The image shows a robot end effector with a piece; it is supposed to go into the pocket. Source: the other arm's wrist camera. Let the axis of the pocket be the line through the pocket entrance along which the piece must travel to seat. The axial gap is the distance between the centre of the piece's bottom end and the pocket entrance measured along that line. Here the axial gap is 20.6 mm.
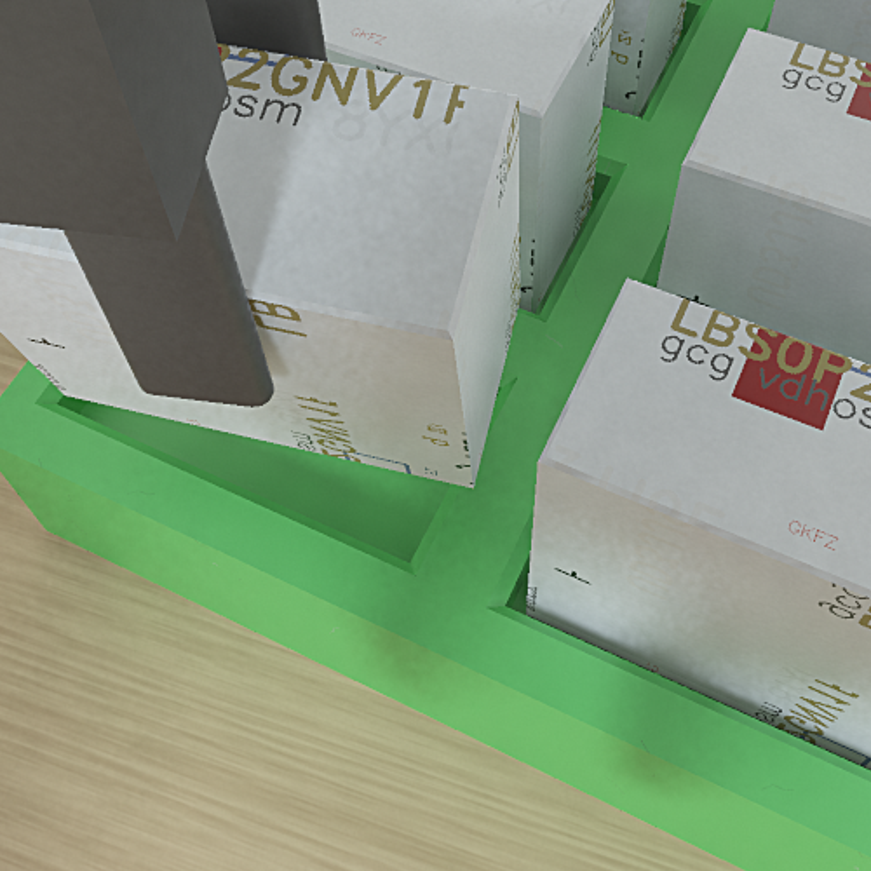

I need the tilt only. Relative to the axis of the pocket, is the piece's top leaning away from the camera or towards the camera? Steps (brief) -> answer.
If it were straight, the piece would be seen about 33° from end-on
It's seen about 25° from end-on
Its top leans 33 - 25 = 8° towards the camera, so its bottom points away from the camera
So: Towards
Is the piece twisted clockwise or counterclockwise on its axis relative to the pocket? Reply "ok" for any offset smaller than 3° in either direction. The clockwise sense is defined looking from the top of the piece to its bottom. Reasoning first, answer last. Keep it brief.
Across its bottom, its midline runs from (104, 309) to (492, 392)
Matched to the pocket, that would run from (121, 276) to (479, 429)
So it's rolled about 11° counterclockwise
So: Counterclockwise
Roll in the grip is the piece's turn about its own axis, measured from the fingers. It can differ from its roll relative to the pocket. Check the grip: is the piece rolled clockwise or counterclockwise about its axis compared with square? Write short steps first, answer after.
Across its bottom, its midline runs from (104, 309) to (492, 392)
Square in the fingers, that would run from (98, 327) to (496, 373)
So it's rolled about 6° clockwise
So: Clockwise
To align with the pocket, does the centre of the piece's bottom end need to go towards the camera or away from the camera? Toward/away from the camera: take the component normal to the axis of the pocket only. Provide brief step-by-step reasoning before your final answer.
Bottom at (293, 350), pocket at (275, 389)
Gap along the axis ≈ 20.6 mm
Pushed straight in, it lands at (312, 422)
Its miss has a component of 41.0 px towards the camera
Scale that way ≈ 5.64 px/mm
Offset = 41.0 / 5.64 = 7.3 mm
So: Away
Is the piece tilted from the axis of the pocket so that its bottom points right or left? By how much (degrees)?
Right, 4°
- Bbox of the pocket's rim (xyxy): [52, 248, 501, 557]
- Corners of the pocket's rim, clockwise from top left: (163, 248), (501, 381), (409, 557), (52, 397)
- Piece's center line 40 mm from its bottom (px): (226, 206)
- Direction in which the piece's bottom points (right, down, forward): [0.07, 0.39, 0.92]
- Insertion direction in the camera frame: [0.04, 0.54, 0.84]
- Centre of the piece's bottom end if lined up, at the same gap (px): (253, 315)
